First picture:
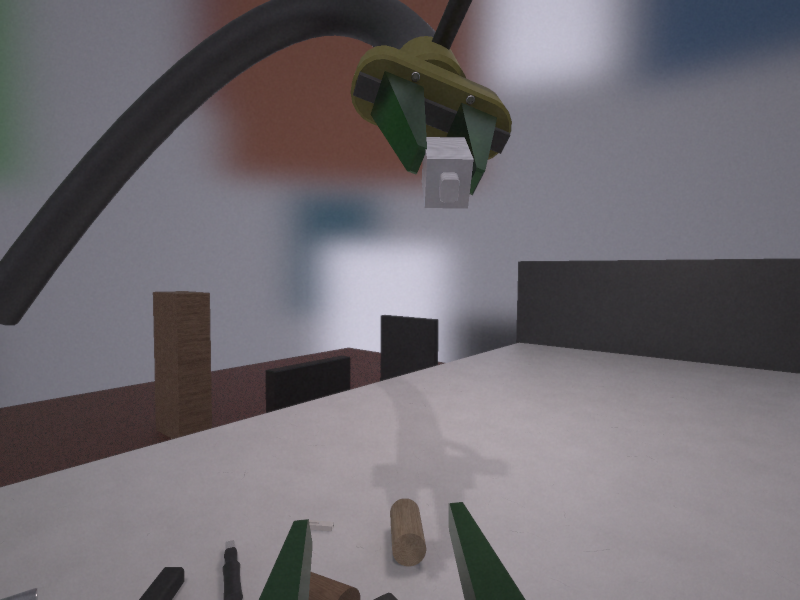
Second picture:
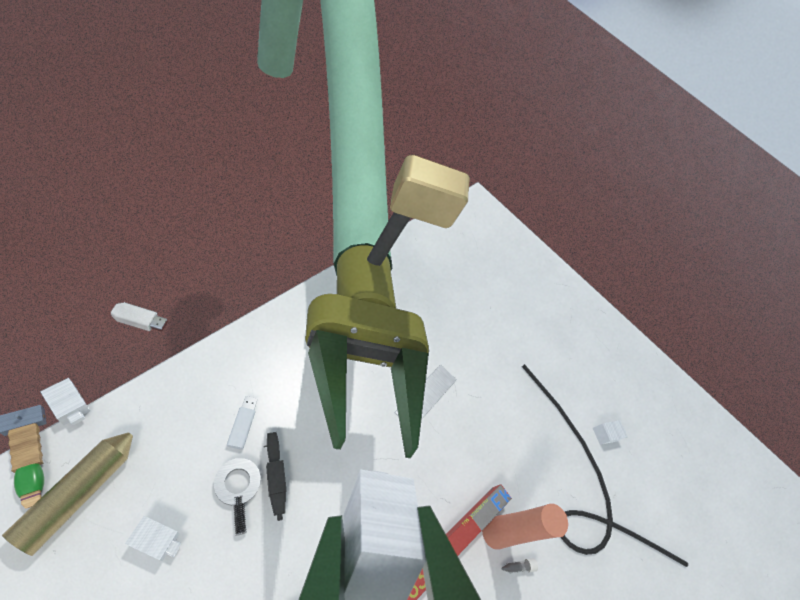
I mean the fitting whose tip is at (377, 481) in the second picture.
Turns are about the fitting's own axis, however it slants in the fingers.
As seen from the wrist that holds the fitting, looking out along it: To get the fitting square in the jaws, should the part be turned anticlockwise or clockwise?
anticlockwise
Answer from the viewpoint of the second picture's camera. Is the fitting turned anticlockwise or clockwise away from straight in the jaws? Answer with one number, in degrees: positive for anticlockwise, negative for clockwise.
-20
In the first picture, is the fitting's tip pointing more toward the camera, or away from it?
toward
